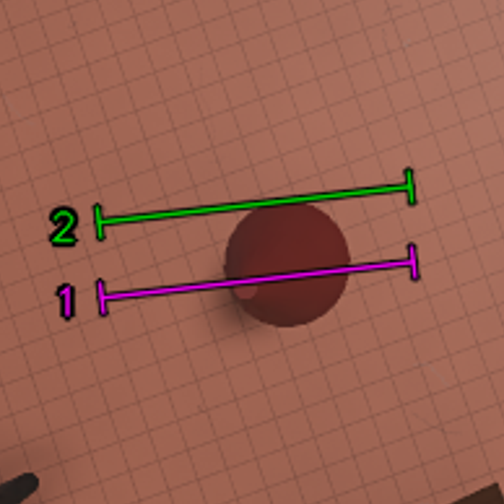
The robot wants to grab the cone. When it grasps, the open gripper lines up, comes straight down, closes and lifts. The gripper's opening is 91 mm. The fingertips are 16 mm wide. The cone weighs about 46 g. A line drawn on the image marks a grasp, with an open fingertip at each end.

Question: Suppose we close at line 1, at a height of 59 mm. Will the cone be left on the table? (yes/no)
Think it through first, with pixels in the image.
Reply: Open fingertips: [101, 297] and [413, 262]
Way in: clear.
The fingers overlap it by 22 mm from their tips.
Width at the pads: 15 mm
Once gripped, the pads press on it about 15° from head-on.
Weight: about 46 g
Center of mass: [277, 268], 0 mm horizontally from the middle of where it's gripped
The pads can hold that.
Answer: no
